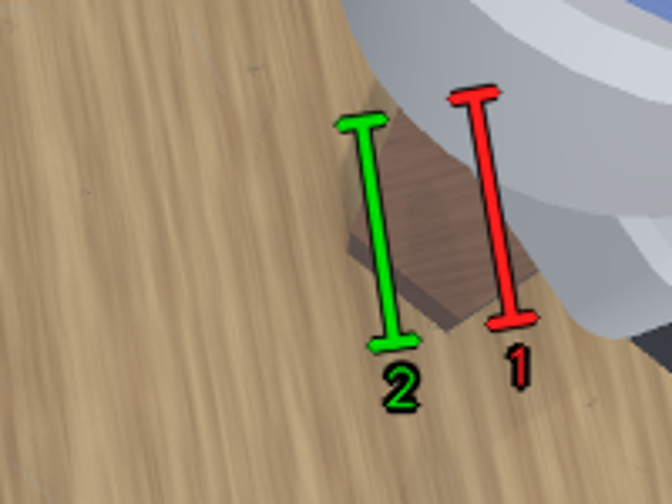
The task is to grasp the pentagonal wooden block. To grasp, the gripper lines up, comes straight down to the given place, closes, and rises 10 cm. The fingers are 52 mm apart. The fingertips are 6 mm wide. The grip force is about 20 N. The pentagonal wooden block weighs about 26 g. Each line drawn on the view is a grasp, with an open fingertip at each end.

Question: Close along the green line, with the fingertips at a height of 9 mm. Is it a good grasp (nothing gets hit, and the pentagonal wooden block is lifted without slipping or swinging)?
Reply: No
